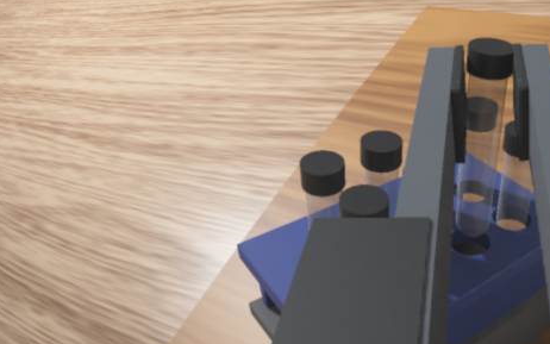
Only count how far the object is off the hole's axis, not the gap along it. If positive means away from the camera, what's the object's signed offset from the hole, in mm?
-1.1 mm
